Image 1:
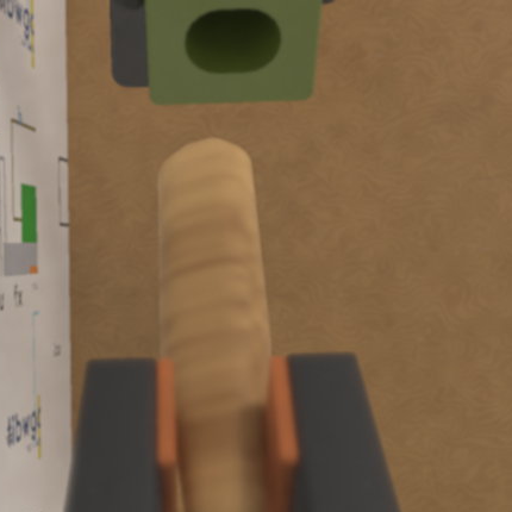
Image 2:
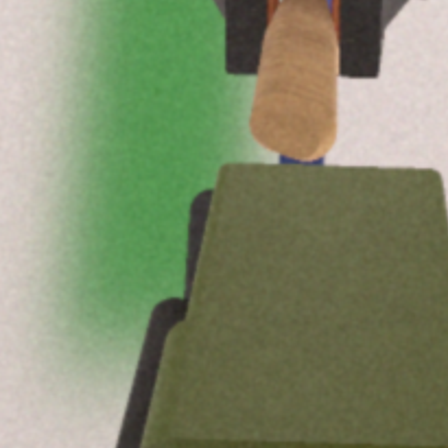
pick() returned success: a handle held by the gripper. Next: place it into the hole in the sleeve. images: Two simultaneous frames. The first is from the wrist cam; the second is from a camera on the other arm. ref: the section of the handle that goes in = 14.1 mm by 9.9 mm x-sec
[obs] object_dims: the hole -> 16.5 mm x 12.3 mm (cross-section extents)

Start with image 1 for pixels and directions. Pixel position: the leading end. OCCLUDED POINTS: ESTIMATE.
[203, 156]

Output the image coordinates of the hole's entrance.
[232, 41]

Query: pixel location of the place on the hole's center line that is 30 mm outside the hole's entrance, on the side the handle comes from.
[244, 150]

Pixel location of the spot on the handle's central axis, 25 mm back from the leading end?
[210, 270]

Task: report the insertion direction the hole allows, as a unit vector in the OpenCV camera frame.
[0.00, -0.75, 0.66]

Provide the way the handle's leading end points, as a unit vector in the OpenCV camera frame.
[0.00, -0.75, 0.66]

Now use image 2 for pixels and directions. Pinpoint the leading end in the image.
[292, 139]

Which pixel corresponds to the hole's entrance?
[328, 250]

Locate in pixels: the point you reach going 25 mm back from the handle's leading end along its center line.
[298, 75]

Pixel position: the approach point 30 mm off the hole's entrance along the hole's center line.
[330, 146]

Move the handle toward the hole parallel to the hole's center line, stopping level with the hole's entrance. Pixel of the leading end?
[282, 239]

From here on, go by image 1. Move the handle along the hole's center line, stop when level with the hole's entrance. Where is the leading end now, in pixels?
[197, 50]

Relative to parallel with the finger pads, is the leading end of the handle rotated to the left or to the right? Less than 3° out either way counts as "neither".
neither

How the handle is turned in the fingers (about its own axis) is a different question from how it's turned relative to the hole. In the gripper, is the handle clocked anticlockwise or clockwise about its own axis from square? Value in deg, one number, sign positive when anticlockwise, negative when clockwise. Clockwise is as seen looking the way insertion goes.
18

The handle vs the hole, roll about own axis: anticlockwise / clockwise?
Anticlockwise

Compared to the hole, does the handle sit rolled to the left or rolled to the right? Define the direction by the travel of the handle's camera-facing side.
Left

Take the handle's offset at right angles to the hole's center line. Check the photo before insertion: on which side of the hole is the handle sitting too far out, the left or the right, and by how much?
The left, 6 mm

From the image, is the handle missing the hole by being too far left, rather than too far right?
Yes

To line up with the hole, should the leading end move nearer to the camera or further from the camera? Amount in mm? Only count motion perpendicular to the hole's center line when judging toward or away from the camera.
1 mm nearer

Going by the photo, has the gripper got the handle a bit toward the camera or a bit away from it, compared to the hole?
A bit away from the camera, 1 mm.

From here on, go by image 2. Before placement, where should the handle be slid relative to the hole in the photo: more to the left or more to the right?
It should be slid more to the right.
